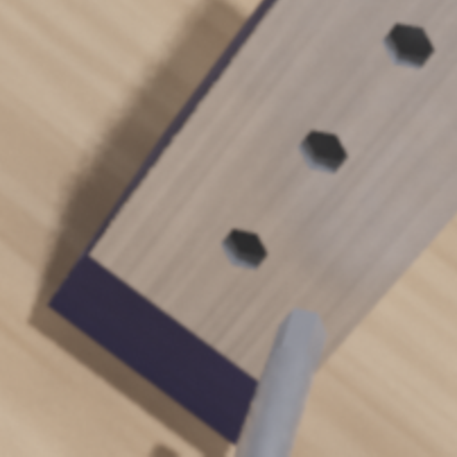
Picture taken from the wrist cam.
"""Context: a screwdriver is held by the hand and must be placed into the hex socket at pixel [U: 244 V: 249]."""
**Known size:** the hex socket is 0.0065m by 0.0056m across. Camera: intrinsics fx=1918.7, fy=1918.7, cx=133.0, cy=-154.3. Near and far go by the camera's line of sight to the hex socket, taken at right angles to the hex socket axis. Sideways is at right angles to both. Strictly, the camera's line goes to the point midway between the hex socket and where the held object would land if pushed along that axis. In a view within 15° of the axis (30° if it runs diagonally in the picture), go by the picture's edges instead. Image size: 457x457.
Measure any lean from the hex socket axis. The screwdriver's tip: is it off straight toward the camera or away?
Away, by 9°.
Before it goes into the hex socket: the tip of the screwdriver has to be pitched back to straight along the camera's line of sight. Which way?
Toward the lens
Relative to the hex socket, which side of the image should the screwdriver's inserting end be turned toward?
Right
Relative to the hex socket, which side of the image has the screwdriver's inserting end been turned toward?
Left
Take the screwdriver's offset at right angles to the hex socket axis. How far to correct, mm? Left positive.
11 mm
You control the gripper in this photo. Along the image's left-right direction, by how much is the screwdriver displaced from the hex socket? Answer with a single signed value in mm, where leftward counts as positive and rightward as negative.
-11 mm
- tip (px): (303, 327)
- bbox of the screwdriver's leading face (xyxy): [281, 307, 326, 347]
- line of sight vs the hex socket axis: 38°
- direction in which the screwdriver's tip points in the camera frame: [0.24, -0.25, 0.94]
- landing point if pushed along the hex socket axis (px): (319, 293)
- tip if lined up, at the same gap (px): (226, 282)
